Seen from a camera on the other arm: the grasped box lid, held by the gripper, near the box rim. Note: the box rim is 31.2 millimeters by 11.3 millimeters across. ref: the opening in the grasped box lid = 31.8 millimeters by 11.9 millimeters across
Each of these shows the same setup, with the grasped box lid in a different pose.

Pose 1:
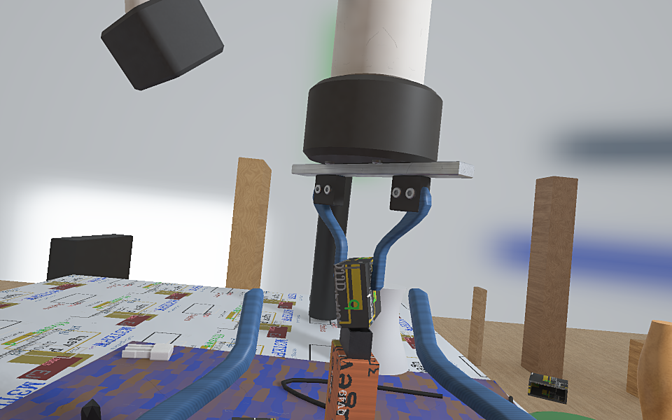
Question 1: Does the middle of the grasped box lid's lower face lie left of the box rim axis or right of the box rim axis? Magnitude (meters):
0.0021 m right

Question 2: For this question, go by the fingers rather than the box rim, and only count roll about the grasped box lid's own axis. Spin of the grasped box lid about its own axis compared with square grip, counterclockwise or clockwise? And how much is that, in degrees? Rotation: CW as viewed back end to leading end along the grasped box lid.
32° counterclockwise

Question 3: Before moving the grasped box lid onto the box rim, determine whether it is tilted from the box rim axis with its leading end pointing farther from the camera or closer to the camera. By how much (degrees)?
1° farther
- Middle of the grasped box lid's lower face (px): [360, 319]
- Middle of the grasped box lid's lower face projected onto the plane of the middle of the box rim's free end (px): [360, 325]

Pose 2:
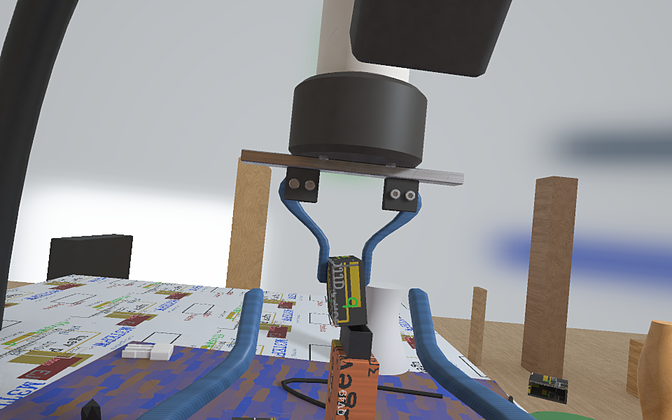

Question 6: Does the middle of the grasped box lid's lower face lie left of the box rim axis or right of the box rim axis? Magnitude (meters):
0.0055 m left

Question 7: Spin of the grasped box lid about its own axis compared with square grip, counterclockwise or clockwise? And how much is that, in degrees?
0°

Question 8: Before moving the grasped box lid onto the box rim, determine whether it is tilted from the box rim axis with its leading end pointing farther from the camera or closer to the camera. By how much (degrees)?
1° farther
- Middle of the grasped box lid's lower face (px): [346, 317]
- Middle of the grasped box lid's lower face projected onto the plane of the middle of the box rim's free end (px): [345, 324]

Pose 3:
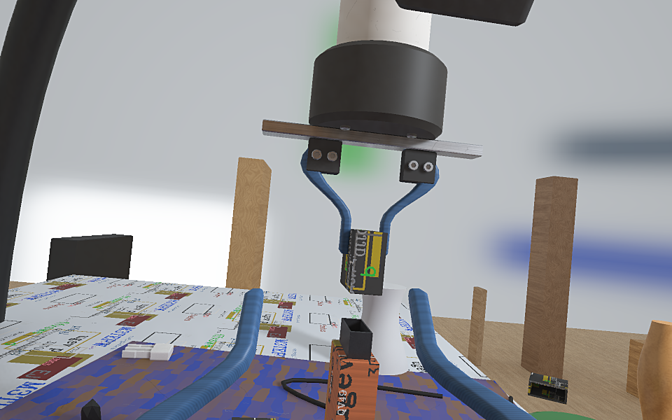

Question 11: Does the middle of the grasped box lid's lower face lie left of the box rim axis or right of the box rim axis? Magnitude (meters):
0.0000 m

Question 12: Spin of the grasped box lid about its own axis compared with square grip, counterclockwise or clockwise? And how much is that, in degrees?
0°

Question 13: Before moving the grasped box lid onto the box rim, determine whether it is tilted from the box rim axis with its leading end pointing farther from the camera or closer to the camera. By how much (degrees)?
0°
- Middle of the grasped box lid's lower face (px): [359, 288]
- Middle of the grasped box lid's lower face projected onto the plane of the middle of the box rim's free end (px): [356, 325]

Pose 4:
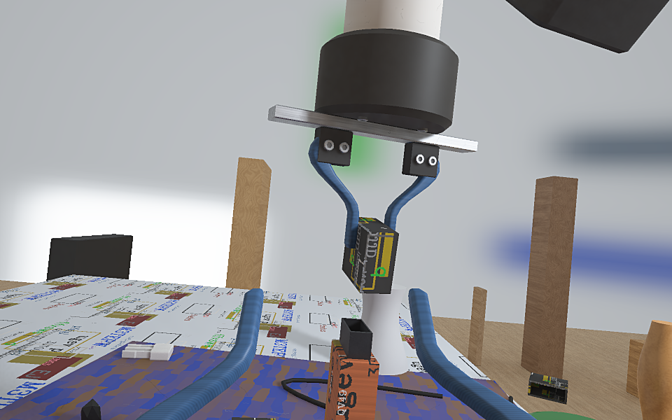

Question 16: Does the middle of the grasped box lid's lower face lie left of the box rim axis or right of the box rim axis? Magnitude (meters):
0.0023 m right

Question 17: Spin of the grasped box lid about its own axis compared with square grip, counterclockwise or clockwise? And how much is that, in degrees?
9° clockwise

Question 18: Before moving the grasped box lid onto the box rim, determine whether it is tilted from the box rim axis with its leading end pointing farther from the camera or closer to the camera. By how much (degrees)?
11° farther
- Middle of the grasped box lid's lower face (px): [364, 281]
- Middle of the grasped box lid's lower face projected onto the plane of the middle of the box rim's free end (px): [360, 325]

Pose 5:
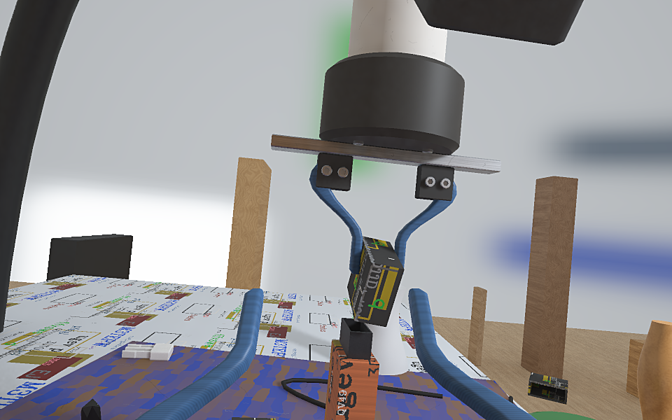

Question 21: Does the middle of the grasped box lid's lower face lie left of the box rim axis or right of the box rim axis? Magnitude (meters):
0.0037 m right

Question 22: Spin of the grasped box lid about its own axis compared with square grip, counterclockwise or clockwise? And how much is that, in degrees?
1° clockwise

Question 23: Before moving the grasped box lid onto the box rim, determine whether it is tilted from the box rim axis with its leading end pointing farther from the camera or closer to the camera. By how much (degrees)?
16° farther
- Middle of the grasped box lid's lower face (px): [365, 306]
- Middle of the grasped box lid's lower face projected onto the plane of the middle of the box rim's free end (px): [363, 327]
